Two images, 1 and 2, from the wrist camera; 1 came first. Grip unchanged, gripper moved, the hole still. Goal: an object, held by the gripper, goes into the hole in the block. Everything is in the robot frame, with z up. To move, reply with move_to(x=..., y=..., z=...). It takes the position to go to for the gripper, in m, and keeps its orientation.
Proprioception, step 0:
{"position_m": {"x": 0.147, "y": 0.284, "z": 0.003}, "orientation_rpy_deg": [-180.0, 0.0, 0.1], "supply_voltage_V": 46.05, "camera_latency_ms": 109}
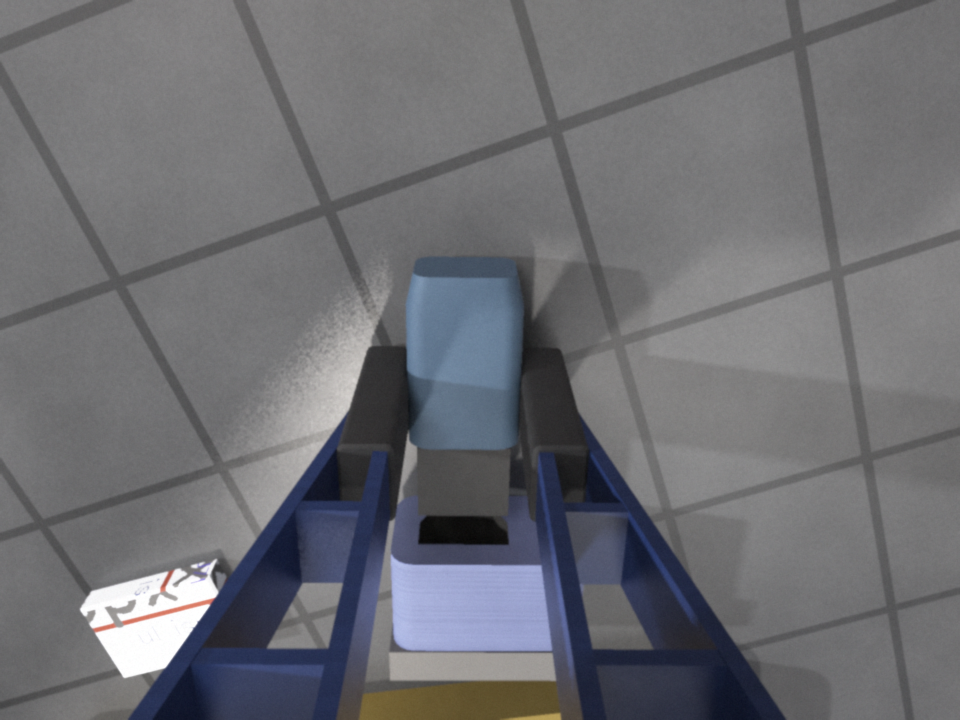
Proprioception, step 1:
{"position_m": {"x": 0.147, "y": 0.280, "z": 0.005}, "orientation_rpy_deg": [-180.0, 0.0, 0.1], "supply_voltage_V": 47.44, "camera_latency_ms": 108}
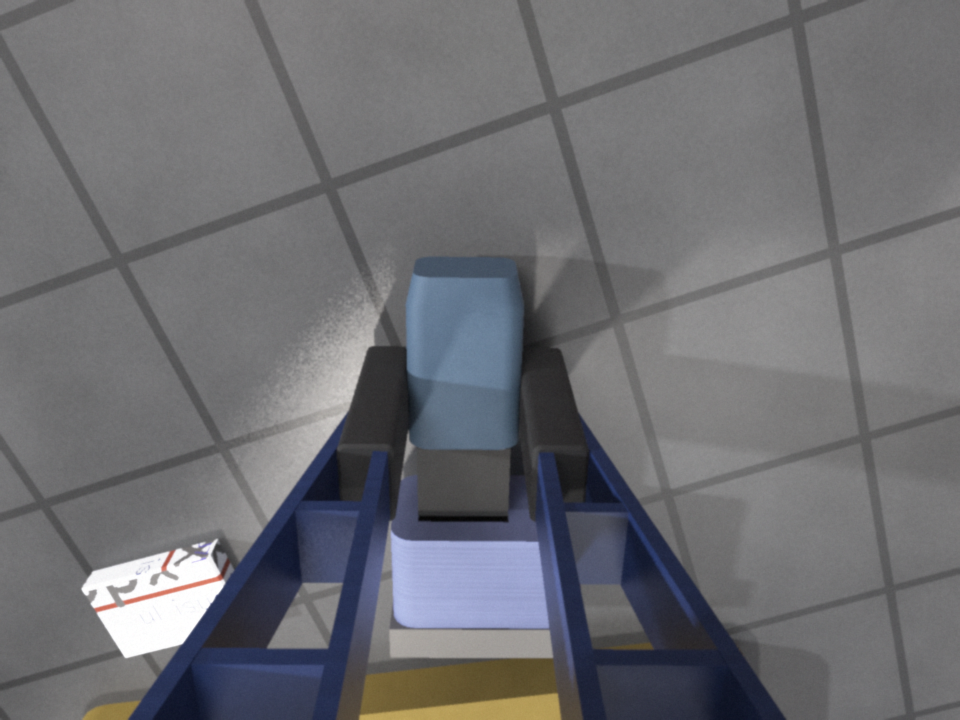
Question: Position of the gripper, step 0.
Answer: {"x": 0.147, "y": 0.284, "z": 0.003}
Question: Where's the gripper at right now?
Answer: {"x": 0.147, "y": 0.280, "z": 0.005}
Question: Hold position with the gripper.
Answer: move_to(x=0.147, y=0.280, z=0.005)
